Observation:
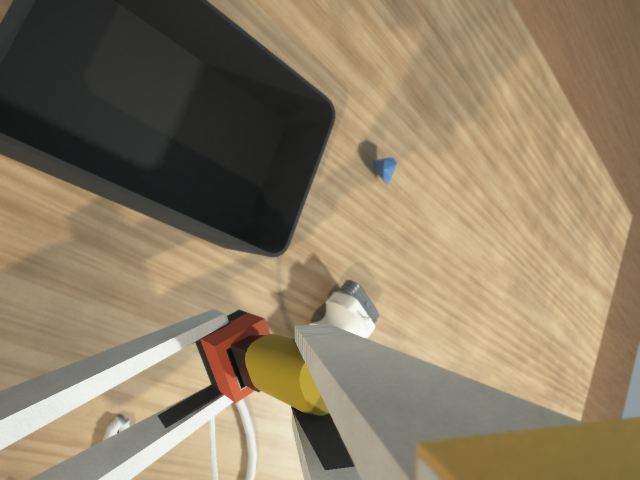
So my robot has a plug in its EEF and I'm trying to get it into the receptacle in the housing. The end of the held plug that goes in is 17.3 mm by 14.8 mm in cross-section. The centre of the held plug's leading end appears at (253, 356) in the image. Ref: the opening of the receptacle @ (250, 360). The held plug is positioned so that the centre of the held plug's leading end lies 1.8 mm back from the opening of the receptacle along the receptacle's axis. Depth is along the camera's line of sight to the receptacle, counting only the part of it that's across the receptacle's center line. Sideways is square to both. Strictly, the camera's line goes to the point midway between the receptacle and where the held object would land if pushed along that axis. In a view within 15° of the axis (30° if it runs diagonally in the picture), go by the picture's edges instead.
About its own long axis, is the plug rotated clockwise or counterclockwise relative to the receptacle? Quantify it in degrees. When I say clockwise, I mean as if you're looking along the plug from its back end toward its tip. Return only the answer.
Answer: clockwise, 2.8°

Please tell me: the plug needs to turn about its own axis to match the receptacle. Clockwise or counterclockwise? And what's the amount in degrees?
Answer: counterclockwise, 2.8°

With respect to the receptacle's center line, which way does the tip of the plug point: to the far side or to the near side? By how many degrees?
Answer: far side, 7.4°
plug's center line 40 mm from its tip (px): (303, 374)
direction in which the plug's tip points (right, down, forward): [-0.54, 0.08, 0.84]
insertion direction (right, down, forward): [-0.61, -0.03, 0.79]
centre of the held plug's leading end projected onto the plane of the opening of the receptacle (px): (251, 355)
